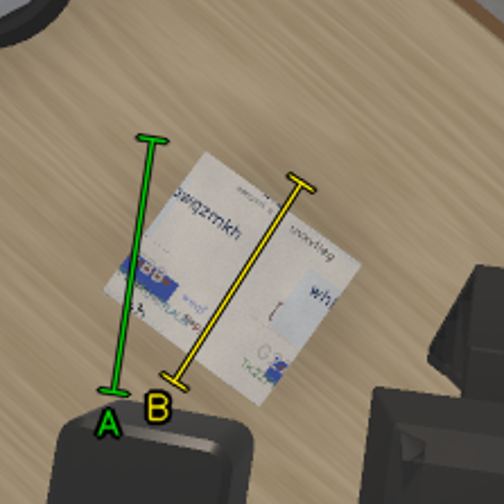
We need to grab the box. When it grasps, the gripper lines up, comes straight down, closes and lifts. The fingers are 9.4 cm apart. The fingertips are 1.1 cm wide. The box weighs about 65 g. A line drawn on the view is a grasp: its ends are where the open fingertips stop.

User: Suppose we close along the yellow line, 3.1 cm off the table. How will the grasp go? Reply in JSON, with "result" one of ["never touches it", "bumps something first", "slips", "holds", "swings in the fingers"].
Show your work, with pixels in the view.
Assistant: Open fingertips: (174, 381) and (301, 183)
Way in: clear.
The fingers overlap it by 2.4 cm from their tips.
Width at the pads: 6.4 cm
Once gripped, the pads press on it head-on.
Weight: about 65 g
Center of mass: (238, 276), 0.2 cm horizontally from the middle of where it's gripped
The pads can hold that.
Answer: {"result": "holds"}
